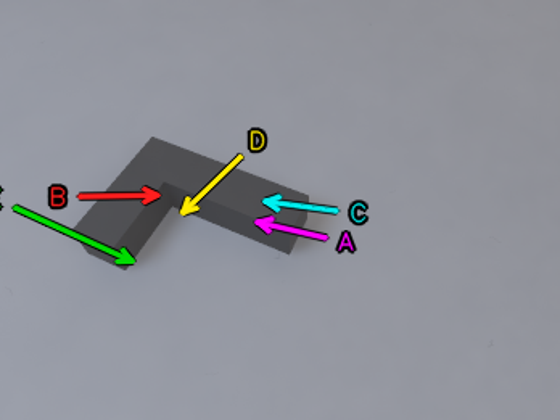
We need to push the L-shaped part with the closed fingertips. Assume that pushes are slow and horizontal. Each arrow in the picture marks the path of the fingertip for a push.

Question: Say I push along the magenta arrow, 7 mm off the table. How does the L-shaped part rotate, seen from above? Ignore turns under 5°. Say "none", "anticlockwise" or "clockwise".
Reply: none
